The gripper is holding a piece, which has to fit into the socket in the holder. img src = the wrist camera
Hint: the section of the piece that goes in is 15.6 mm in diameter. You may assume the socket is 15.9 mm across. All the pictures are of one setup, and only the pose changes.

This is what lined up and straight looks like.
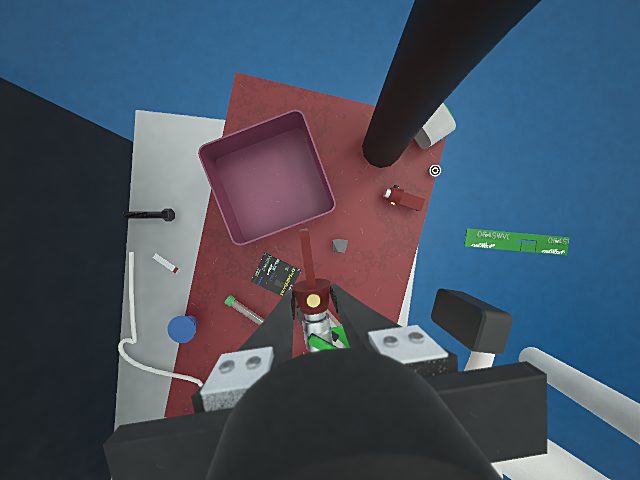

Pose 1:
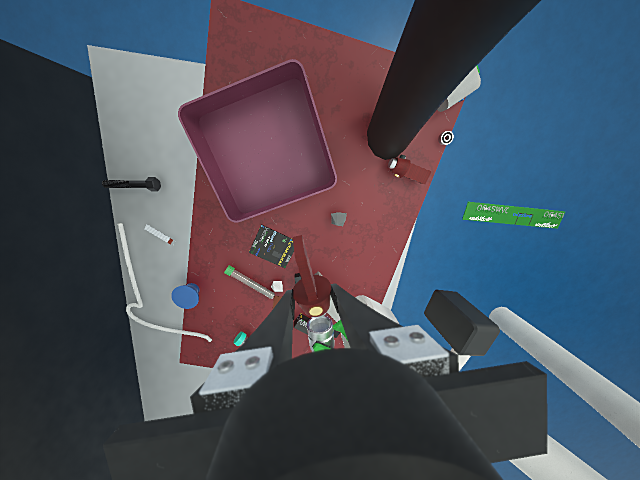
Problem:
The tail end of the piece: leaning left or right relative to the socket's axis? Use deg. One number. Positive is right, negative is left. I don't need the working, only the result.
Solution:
-6
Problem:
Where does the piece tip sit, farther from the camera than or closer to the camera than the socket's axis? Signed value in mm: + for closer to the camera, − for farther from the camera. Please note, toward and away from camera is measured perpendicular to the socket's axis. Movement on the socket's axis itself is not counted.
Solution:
-2.1
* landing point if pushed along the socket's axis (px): (319, 321)
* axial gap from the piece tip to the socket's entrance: 11.6 mm

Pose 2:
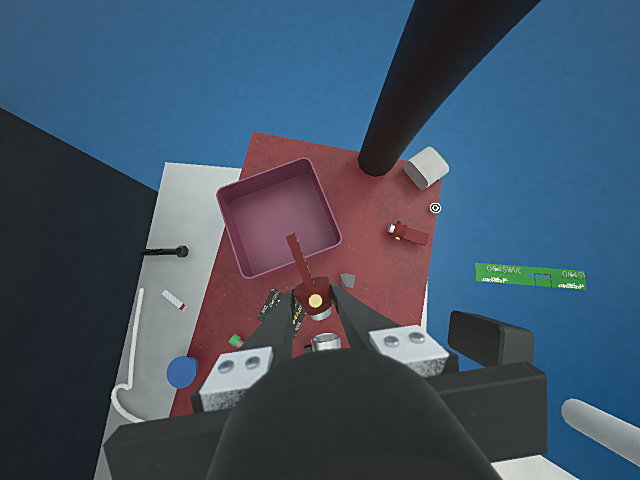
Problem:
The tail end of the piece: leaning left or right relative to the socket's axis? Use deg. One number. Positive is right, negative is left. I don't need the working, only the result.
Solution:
-13
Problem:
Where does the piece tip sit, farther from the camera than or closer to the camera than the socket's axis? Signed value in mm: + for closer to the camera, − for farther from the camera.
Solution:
-4.5
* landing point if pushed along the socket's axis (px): (324, 335)
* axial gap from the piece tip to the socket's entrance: 15.0 mm

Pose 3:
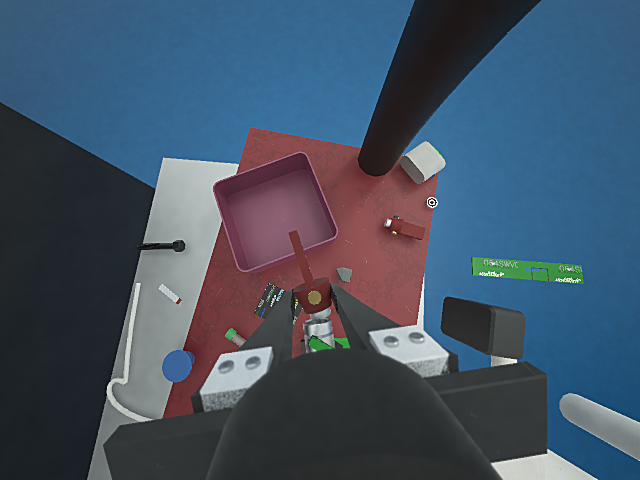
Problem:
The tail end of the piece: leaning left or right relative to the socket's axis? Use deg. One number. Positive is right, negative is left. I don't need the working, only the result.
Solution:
-11
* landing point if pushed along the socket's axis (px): (321, 318)
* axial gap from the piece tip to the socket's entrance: 2.4 mm

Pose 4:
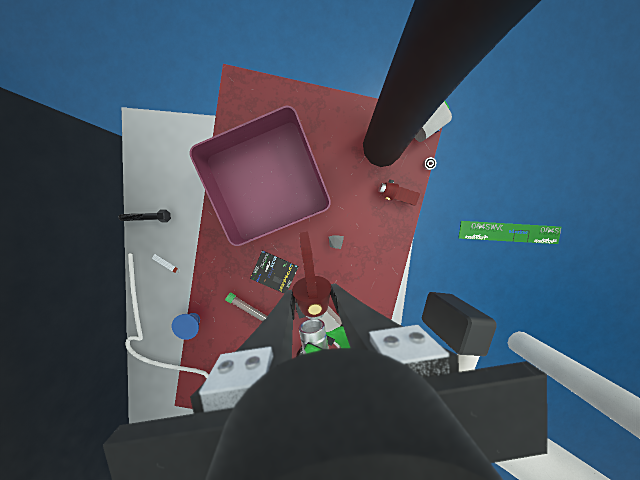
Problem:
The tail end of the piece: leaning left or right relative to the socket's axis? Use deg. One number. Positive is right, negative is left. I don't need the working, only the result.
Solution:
1
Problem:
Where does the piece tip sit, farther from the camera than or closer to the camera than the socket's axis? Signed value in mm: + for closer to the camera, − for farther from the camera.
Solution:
0.6
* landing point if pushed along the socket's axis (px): (317, 325)
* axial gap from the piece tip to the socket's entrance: 11.0 mm

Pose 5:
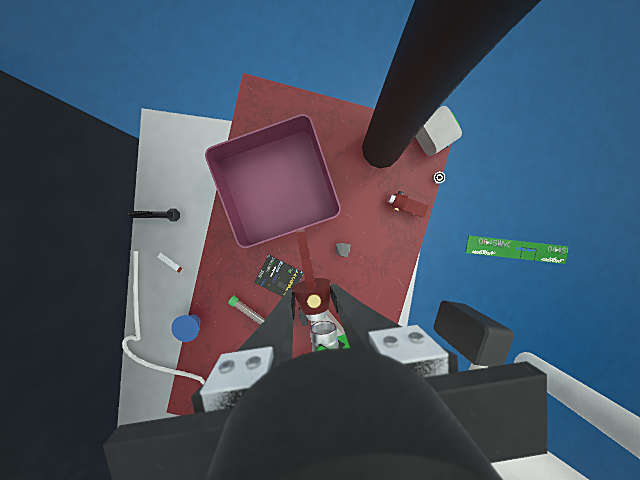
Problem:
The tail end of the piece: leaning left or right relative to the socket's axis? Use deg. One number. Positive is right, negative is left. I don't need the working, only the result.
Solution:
-5
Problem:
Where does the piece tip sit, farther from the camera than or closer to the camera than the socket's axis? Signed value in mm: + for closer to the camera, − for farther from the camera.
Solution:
3.4
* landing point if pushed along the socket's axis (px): (318, 330)
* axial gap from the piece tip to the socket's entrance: 11.7 mm

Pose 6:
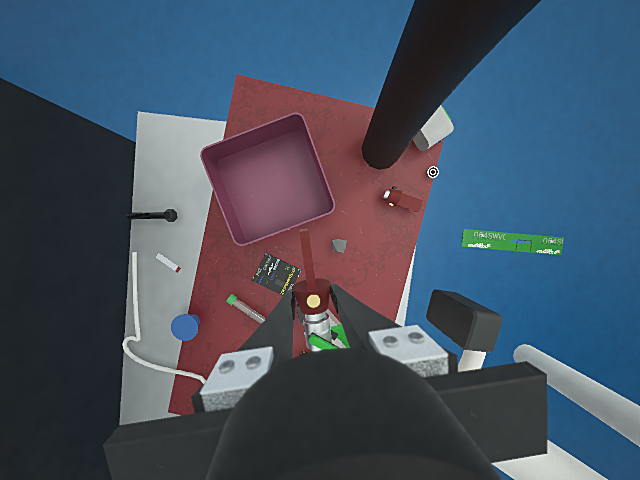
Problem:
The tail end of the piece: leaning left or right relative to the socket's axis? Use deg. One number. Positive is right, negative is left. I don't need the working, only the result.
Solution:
0
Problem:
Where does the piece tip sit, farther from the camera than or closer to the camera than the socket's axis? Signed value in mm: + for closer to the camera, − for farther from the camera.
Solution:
7.7
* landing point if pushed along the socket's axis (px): (316, 321)
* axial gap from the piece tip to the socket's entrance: 4.6 mm

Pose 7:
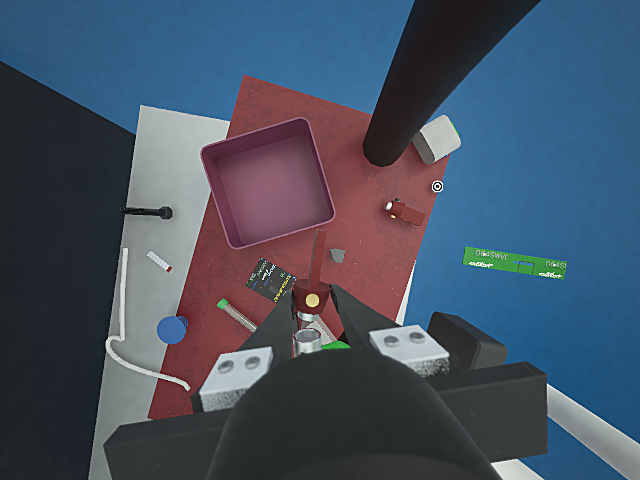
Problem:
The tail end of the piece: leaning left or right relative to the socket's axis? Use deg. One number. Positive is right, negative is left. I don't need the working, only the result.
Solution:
12
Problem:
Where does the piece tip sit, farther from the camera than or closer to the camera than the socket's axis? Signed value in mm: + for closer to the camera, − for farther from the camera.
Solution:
-4.7
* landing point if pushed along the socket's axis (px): (308, 331)
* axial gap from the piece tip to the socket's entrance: 11.6 mm
